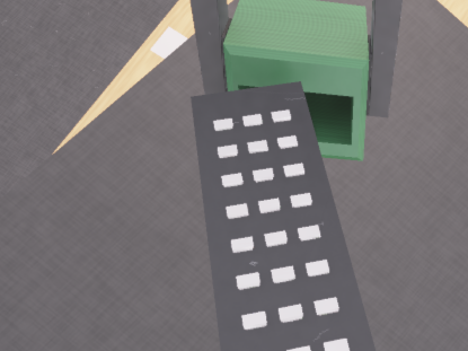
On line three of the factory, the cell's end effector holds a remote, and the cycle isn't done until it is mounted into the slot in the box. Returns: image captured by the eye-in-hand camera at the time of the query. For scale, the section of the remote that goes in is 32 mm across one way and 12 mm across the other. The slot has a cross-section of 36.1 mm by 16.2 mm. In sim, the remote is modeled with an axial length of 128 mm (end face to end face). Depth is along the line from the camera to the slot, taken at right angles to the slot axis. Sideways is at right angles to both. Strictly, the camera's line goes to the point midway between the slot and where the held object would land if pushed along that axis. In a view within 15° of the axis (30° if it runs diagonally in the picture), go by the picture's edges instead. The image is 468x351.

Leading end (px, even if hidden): (250, 105)
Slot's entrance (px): (297, 116)
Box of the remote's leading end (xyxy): [195, 83, 302, 127]
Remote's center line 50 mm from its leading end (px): (273, 217)
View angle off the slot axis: 24°
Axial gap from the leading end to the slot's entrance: 13.4 mm
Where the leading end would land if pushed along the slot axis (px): (255, 87)

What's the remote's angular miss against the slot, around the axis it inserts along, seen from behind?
9 degrees counterclockwise

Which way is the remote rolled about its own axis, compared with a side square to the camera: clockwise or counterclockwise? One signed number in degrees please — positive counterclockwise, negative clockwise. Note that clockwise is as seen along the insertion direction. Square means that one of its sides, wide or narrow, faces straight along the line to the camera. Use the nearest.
+3

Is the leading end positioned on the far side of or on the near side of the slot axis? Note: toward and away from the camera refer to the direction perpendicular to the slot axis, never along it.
Near side

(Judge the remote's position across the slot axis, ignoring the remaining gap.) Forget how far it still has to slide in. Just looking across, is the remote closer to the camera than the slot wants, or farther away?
closer

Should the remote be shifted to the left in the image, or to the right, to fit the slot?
It should be shifted to the right.

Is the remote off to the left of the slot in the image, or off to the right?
It's off to the left.

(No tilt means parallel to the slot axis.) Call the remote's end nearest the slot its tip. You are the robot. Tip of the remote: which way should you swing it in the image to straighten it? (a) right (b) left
a

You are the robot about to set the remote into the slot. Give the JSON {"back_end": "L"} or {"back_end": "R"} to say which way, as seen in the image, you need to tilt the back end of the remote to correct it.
{"back_end": "L"}

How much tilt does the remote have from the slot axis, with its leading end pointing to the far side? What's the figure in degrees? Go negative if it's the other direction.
-6

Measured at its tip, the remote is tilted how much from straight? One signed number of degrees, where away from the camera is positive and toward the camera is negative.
-6°
